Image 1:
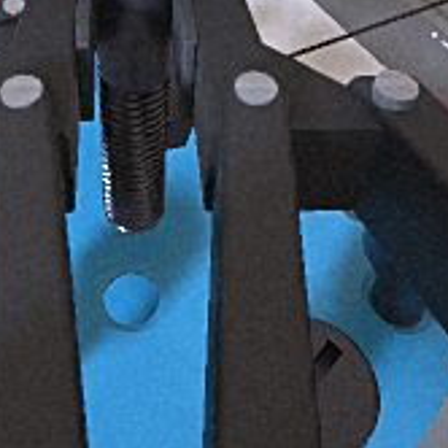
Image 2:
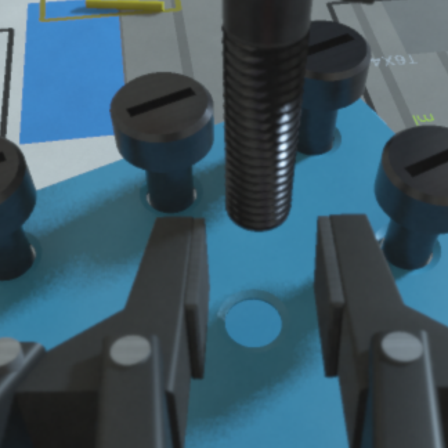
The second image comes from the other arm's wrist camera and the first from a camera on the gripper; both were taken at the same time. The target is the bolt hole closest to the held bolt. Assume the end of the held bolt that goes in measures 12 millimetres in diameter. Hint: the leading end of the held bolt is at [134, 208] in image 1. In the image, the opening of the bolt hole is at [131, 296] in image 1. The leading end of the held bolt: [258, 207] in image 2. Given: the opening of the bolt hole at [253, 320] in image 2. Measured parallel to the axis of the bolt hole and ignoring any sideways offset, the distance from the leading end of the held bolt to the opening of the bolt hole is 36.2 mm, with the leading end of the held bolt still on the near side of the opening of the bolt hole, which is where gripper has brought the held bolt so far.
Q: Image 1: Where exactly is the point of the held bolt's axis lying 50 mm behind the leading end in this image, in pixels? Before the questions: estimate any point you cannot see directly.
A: [134, 11]

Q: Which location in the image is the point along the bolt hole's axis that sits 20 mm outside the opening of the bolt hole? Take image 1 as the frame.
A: [131, 246]

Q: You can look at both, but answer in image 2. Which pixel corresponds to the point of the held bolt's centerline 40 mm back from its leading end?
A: [266, 9]

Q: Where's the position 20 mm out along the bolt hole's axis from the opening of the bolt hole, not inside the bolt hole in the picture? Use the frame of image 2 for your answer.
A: [256, 268]

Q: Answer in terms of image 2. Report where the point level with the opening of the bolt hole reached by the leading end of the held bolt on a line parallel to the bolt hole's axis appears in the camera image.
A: [252, 312]

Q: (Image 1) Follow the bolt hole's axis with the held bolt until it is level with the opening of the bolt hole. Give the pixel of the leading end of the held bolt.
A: [134, 304]

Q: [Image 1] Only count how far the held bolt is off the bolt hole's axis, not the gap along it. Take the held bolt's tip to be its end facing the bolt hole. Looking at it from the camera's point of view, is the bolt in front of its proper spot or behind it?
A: front

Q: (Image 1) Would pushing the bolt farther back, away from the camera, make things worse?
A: No

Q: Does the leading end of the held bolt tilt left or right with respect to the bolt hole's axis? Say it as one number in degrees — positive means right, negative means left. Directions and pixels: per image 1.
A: 0

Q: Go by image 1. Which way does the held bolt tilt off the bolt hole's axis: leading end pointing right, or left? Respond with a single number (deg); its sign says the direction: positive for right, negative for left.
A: 0
